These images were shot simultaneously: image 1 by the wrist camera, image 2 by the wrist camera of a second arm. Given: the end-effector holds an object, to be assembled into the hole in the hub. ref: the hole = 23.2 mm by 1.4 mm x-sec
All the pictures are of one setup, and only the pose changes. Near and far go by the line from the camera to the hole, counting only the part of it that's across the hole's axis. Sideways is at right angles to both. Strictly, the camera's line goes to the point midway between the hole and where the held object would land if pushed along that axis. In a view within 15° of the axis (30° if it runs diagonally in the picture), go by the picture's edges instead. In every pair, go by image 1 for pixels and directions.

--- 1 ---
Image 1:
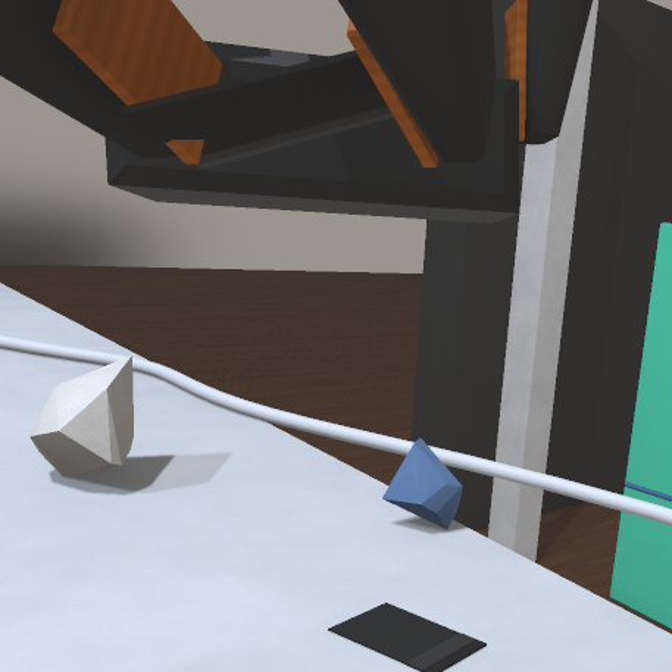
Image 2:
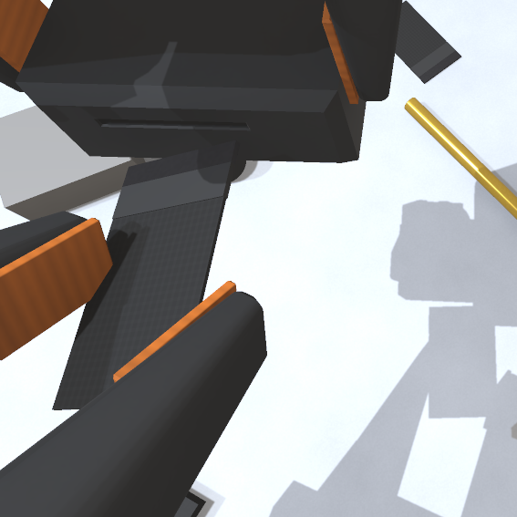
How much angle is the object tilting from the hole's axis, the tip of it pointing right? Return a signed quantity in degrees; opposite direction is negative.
0
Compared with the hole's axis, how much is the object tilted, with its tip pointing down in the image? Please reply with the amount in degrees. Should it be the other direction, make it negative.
0
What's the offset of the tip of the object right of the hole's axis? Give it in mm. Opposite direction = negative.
-0.4
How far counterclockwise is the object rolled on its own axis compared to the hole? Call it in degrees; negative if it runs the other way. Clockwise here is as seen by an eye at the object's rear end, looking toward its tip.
+21
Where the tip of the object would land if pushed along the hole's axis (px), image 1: [301, 140]
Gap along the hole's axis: 2.4 mm

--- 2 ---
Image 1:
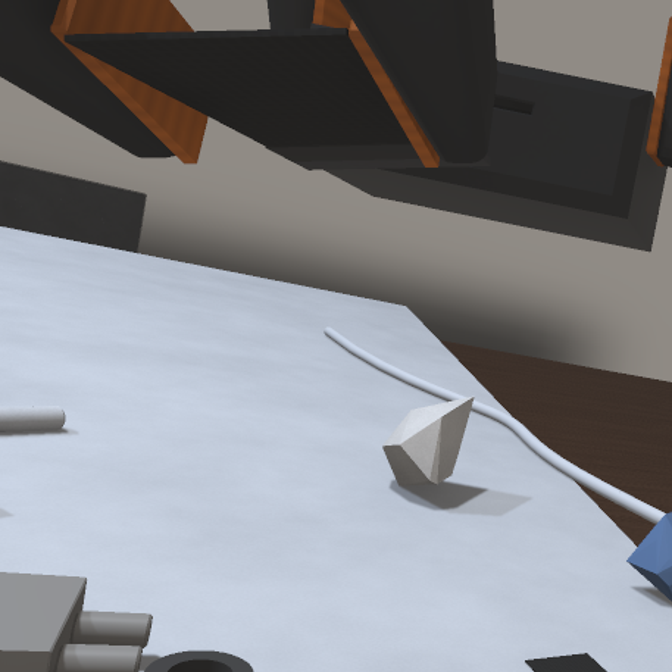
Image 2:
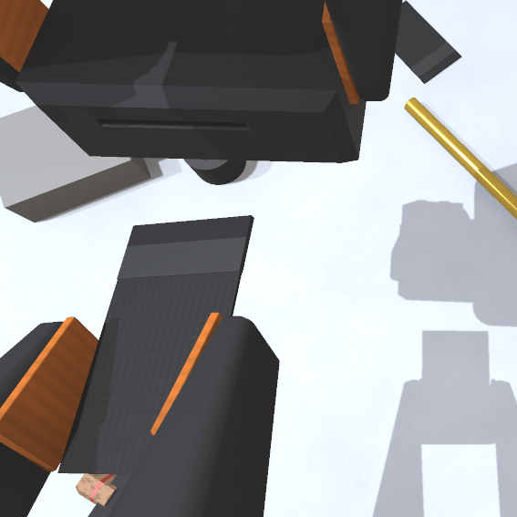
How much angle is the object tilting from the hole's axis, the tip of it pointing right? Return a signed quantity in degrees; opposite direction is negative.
0
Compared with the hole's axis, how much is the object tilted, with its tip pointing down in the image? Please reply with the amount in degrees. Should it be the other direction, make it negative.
0
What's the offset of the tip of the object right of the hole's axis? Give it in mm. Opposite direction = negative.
-2.6
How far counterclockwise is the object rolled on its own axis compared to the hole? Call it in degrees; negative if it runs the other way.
+13
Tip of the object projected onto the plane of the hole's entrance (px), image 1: [429, 184]
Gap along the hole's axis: 10.4 mm

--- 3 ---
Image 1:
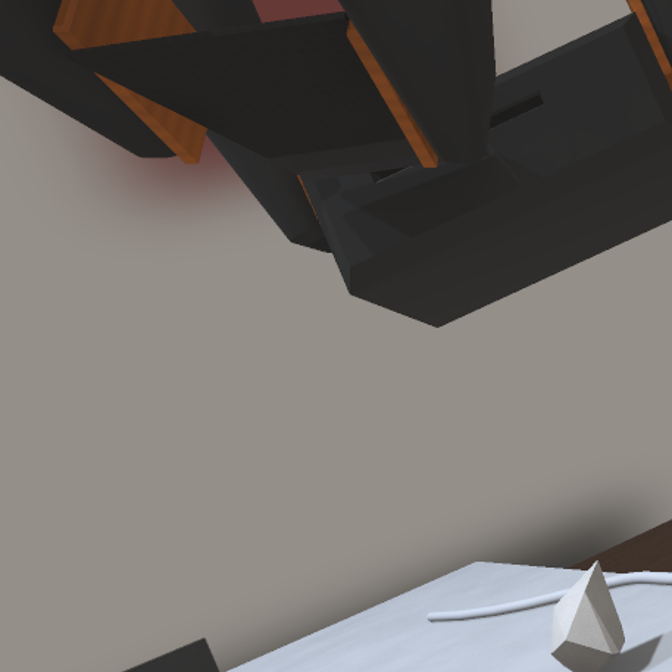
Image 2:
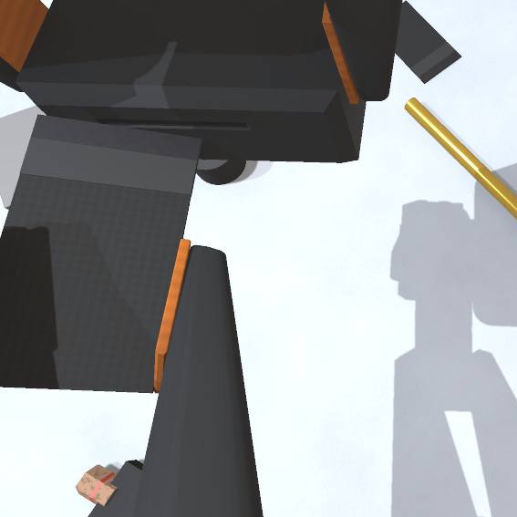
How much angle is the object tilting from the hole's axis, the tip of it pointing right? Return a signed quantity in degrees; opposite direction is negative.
-3
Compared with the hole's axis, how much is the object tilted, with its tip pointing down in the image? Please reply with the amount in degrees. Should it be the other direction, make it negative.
-4
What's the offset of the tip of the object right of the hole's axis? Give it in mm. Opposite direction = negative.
-7.0
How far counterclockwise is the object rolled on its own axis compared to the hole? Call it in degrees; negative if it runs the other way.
-16
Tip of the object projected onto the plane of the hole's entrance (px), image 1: [401, 166]
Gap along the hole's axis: 0.7 mm

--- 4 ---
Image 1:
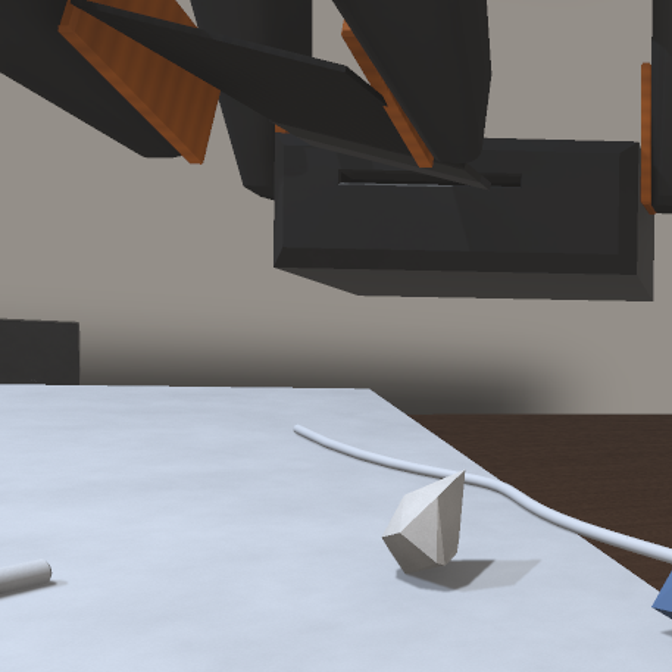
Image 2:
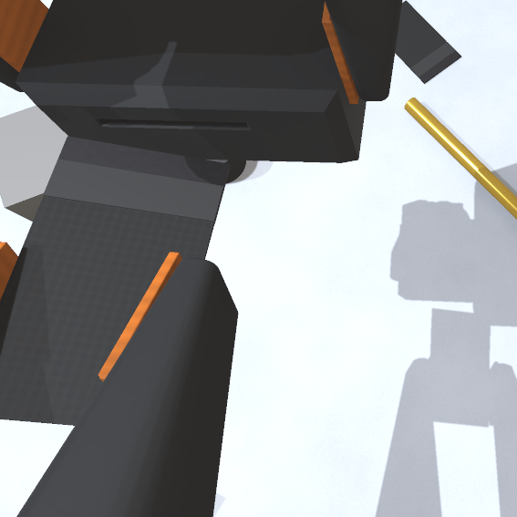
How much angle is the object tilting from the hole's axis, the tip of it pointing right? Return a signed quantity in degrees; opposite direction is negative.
+2
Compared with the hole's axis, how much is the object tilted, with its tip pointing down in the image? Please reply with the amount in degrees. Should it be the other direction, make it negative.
-1
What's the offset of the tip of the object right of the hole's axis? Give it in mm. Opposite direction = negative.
-1.8
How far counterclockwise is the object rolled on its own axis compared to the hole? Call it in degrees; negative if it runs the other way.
-13
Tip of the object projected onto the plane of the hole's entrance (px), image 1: [416, 175]
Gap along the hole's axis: 5.4 mm

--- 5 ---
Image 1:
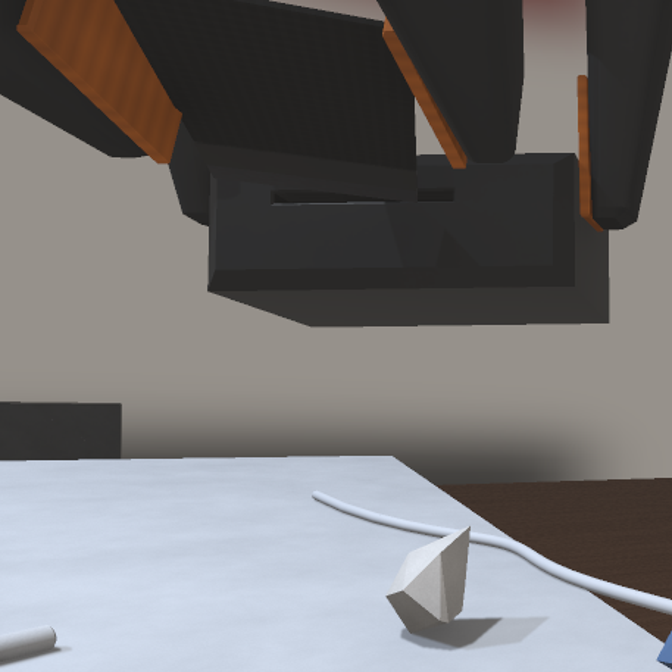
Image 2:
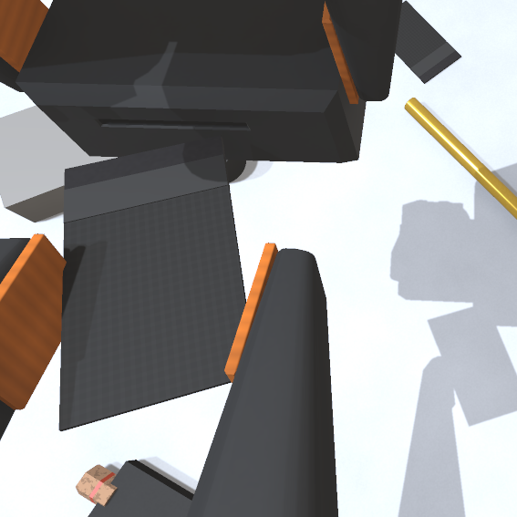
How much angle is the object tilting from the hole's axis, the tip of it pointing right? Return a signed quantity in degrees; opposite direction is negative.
-20
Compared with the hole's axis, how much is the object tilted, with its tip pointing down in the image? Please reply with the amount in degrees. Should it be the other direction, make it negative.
+4
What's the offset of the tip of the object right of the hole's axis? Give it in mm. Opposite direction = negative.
-3.1
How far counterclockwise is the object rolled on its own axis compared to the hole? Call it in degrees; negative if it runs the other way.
-2
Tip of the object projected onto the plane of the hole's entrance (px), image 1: [338, 200]
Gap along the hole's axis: 5.2 mm

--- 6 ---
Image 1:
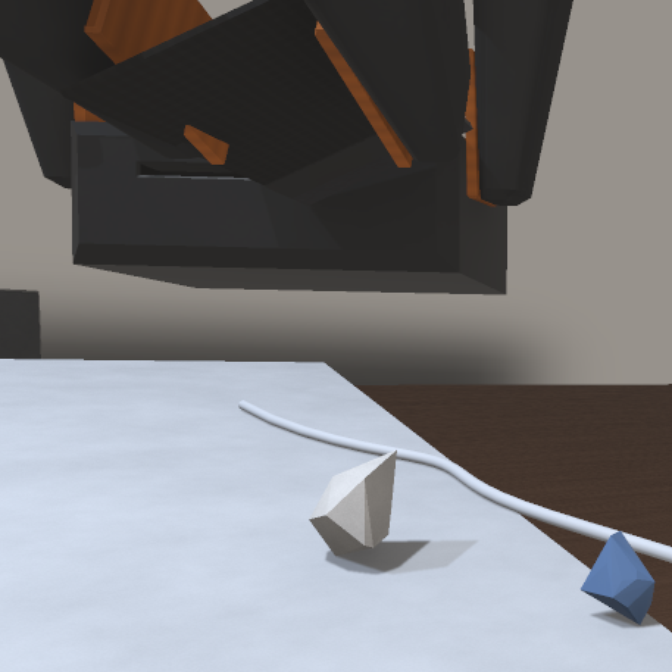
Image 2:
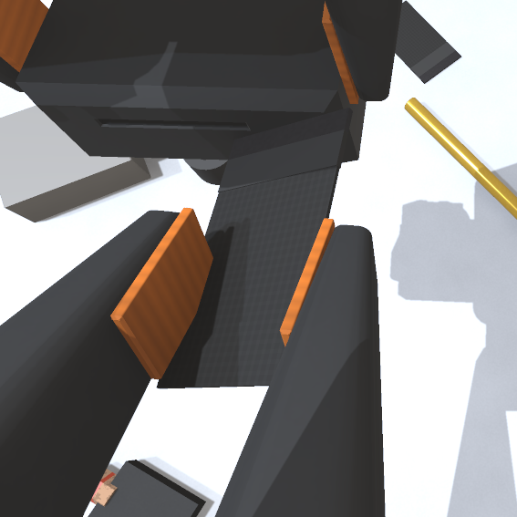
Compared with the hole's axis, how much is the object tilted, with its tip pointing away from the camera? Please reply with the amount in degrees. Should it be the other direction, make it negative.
-3
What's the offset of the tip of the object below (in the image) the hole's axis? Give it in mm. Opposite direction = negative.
-10.1
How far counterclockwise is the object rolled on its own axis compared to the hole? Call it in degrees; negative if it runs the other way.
+26
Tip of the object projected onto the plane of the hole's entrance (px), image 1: [390, 165]
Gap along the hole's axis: 0.7 mm
